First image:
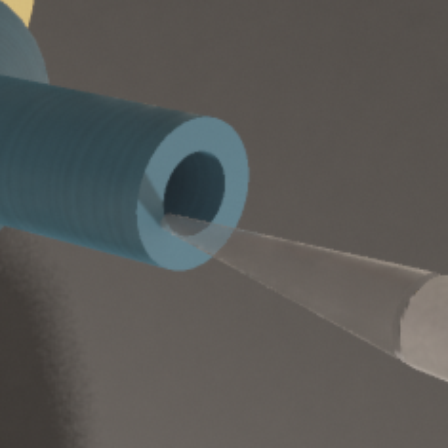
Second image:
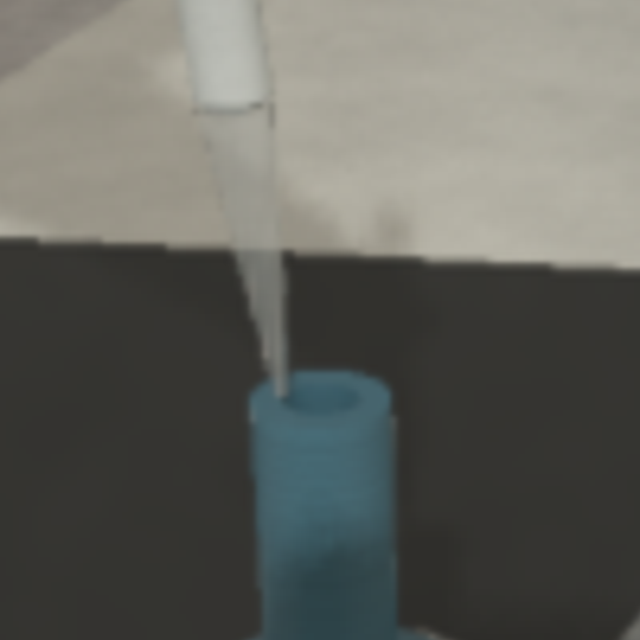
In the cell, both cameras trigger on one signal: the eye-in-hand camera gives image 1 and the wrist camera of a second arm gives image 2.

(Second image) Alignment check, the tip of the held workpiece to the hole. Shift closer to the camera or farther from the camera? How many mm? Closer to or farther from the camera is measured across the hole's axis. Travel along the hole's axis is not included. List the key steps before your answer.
The second image: leading end at (282, 394), hole at (321, 398)
The first image: leading end at (167, 221), hole at (194, 193)
Let g be the gap along the axis, d the offset away from the second image's camera, and s the offset to the right in the second image
s ≈ -3.7 mm
In the second image it looks 0.6 mm out along the axis: 0.9 g + 0.43 d = 0.6
In the first image it looks -1.6 mm out along the axis: 0.74 g - 0.59 d + 0.31 s = -1.6
Solving: g = 0.2 mm, d = 1.0 mm
Answer: 1.0 mm closer
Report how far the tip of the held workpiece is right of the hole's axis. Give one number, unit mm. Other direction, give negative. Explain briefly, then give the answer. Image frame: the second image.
Leading end at (282, 394), hole at (321, 398)
Gap along the axis ≈ 0.2 mm
Pushed straight in, it lands at (282, 396)
Its miss has a component of 38.9 px left
Scale that way ≈ 10.54 px/mm
Offset = 38.9 / 10.54 = 3.7 mm
Answer: -3.7
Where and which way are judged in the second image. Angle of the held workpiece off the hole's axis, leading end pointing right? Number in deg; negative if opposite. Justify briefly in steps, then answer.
Leading end at (282, 394)
30 mm back along its center line: (233, 97)
If it were straight, that would be at (267, 97)
The difference has a component of 33.6 px left
At about 11.4 px/mm, that's 33.6 / 11.4 = 2.9 mm
Its rear end leans asin(2.9 / 30) = 6° that way, so its leading end points right
Answer: 6
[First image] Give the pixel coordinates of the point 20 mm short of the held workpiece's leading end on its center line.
(335, 285)
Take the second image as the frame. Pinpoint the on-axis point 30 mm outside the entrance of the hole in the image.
(309, 102)
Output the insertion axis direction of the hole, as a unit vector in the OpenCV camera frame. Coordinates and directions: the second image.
[-0.08, 0.89, 0.45]
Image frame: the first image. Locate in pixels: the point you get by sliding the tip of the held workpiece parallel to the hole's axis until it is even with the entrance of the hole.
(165, 221)
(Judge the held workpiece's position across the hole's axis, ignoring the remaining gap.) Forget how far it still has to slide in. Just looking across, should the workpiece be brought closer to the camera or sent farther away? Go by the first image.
farther away
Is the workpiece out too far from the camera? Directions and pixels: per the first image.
No
